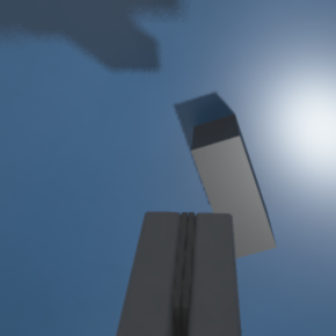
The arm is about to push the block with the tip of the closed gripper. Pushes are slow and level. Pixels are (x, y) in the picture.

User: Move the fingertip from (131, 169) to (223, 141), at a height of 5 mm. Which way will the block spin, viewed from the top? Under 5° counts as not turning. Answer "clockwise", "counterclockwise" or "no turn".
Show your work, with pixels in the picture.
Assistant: In the picture, it goes mostly right.
The center of mass is at (233, 183). Projected to the push's height, it's at (231, 174).
The push's line passes above the center of mass.
Pushing right, above the center of mass, turns it clockwise.
Answer: clockwise
